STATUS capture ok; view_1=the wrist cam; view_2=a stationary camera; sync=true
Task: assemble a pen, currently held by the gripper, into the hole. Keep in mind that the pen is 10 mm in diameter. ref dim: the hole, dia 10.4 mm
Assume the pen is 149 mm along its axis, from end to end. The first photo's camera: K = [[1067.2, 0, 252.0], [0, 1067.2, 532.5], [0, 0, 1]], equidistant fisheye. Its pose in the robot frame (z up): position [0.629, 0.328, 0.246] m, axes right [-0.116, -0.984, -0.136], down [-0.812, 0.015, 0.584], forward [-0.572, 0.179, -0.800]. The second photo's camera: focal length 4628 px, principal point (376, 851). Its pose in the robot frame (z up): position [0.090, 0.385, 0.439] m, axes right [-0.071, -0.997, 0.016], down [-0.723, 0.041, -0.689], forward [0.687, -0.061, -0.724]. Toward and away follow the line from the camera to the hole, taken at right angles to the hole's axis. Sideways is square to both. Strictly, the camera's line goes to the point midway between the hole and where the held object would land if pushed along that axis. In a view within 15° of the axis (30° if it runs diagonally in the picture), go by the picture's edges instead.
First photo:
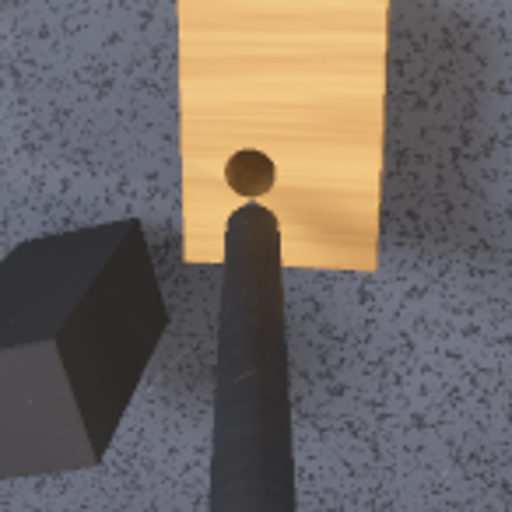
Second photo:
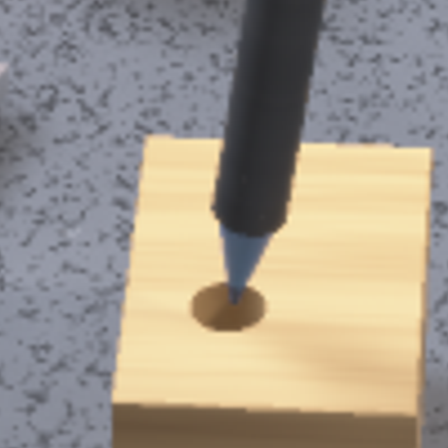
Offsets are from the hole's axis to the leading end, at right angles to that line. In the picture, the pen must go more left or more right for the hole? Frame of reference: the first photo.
More left
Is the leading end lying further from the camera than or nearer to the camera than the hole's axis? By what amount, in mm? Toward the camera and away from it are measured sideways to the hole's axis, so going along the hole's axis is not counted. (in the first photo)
Further, 4 mm
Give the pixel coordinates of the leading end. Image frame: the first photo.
(252, 201)
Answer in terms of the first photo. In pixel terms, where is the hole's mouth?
(250, 173)
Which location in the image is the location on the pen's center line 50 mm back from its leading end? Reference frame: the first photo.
(252, 305)
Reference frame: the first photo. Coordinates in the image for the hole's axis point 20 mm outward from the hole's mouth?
(235, 204)
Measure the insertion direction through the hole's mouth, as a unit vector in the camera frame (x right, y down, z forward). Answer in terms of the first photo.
[0.14, -0.58, 0.80]
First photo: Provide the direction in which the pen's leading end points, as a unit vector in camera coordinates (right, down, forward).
[0.00, -0.60, 0.80]
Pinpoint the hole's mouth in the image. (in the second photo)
(228, 307)
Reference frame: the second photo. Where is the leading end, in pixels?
(233, 303)
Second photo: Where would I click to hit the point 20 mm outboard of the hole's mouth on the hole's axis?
(227, 188)
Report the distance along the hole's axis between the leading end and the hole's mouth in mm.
5 mm
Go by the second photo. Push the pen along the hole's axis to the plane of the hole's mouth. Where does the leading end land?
(233, 329)
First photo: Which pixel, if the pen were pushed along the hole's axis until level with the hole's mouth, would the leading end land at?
(255, 194)
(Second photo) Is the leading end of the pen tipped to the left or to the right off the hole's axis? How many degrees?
Left, 8°
